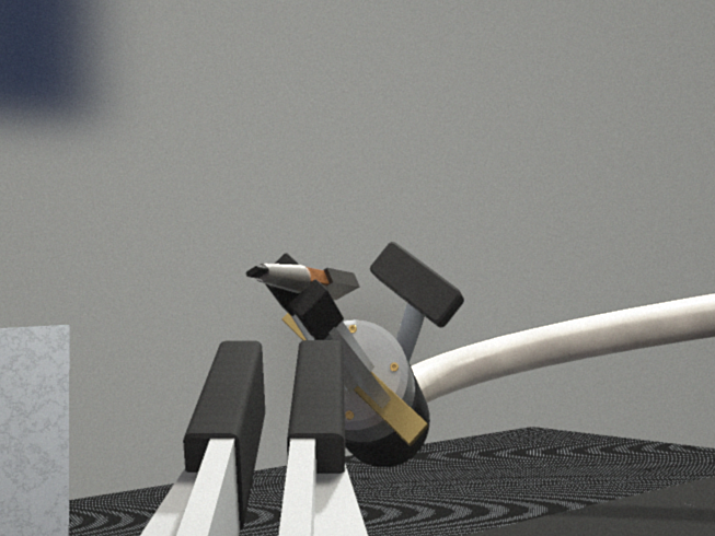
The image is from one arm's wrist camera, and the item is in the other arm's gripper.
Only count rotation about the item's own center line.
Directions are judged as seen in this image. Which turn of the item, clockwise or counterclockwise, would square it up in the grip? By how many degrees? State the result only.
Counterclockwise, 26°
